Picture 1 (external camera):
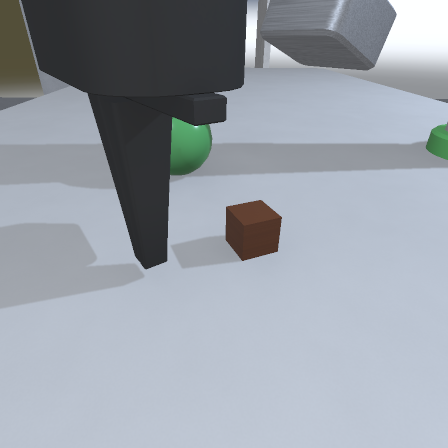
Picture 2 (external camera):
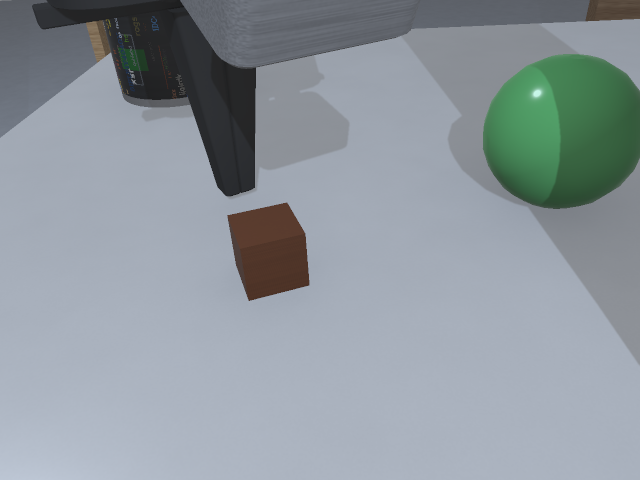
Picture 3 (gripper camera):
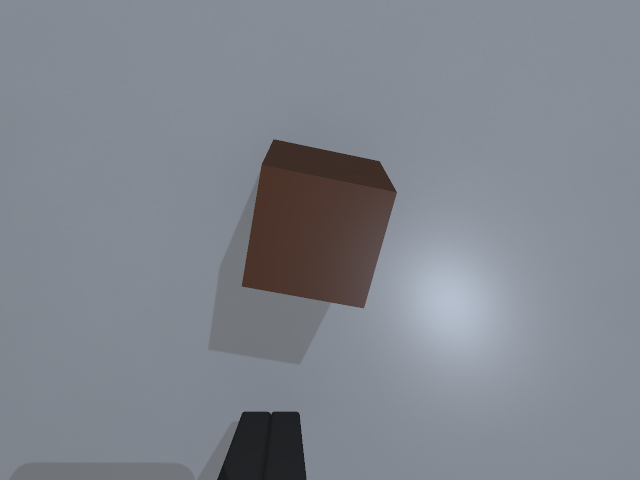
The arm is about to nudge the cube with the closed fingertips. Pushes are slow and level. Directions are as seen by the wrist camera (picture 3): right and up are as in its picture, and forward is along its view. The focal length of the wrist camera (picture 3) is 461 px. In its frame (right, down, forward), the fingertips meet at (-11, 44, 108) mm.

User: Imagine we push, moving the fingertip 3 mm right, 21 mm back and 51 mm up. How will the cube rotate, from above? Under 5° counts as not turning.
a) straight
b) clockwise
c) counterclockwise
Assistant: b

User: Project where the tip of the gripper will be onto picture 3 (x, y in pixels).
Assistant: (276, 202)

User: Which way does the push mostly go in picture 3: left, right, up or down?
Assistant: up
